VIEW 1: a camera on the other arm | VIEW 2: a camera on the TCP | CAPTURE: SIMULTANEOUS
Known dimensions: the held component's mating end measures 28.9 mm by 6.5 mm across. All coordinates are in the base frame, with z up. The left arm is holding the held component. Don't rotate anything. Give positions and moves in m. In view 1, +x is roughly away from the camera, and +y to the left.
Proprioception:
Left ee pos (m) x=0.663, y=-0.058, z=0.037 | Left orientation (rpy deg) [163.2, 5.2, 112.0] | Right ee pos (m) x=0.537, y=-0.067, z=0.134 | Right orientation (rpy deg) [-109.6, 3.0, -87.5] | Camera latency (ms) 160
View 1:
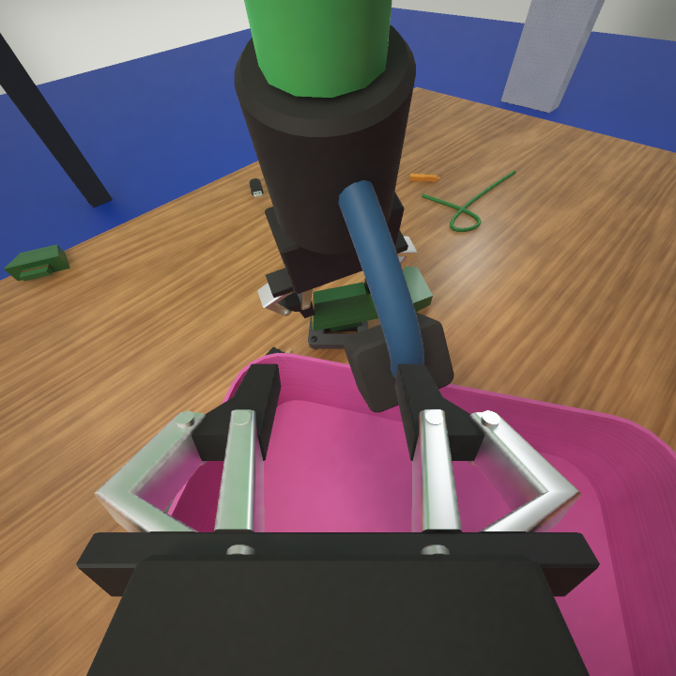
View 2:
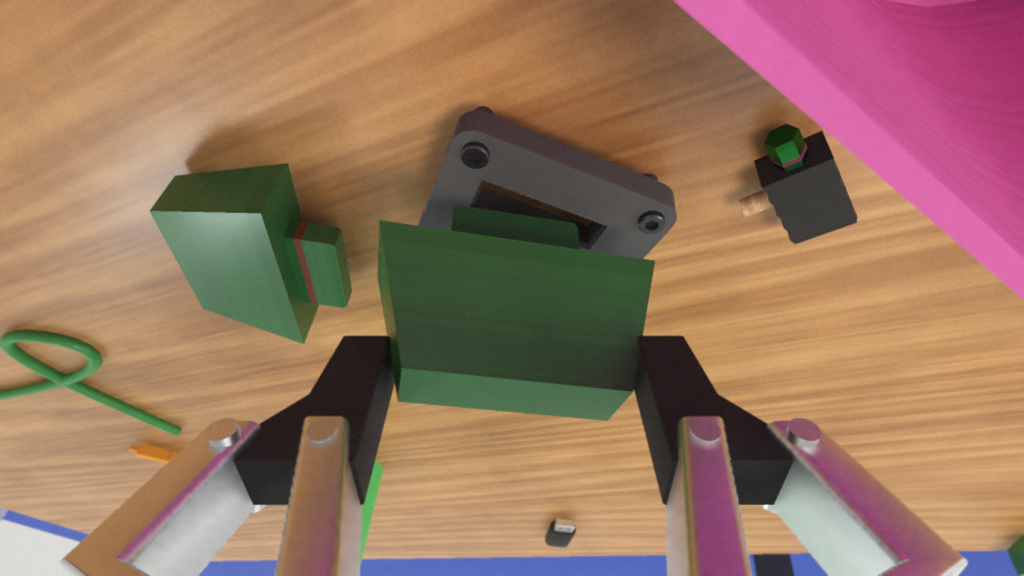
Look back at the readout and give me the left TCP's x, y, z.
x=0.663, y=-0.058, z=0.037
